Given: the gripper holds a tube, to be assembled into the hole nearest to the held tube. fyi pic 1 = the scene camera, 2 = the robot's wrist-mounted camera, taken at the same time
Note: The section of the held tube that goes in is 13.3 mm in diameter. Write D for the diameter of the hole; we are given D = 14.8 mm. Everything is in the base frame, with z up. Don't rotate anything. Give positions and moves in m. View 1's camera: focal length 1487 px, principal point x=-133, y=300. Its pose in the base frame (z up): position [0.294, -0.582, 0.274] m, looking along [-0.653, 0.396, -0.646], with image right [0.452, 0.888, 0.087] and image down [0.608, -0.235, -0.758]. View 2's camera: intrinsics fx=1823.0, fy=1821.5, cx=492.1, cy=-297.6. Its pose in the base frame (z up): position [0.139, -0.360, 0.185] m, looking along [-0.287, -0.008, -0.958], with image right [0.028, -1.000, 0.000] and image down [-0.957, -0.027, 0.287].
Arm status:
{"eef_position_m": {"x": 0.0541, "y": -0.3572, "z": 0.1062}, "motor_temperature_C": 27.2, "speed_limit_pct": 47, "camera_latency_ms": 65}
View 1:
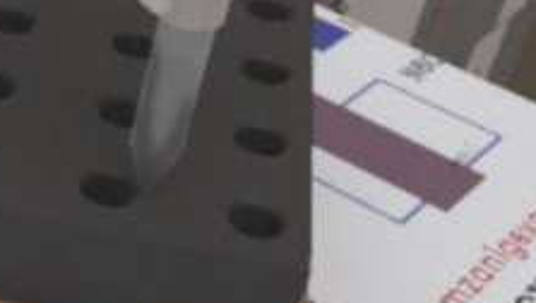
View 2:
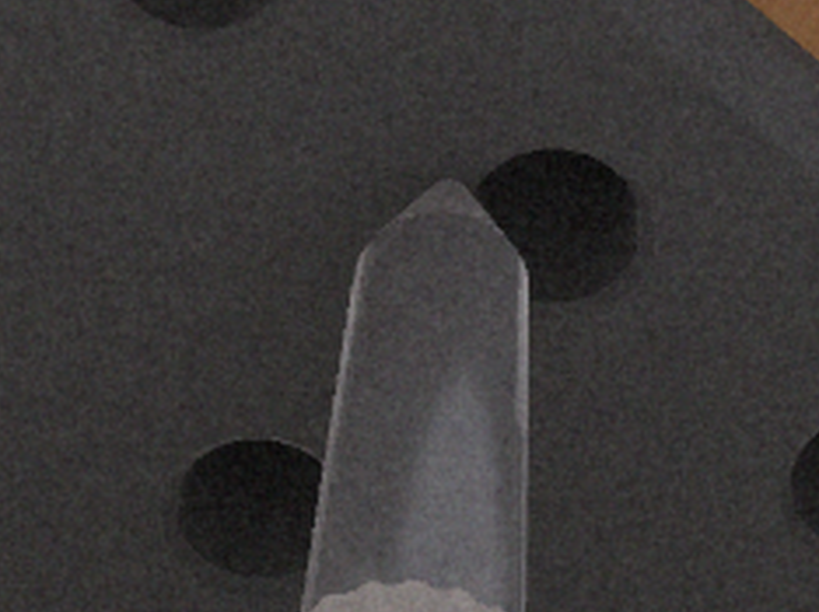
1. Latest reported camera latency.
65 ms

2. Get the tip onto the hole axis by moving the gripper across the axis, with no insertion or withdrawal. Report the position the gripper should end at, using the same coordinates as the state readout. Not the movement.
{"x": 0.0500, "y": -0.3660, "z": 0.1062}

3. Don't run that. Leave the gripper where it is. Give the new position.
{"x": 0.0541, "y": -0.3572, "z": 0.1062}
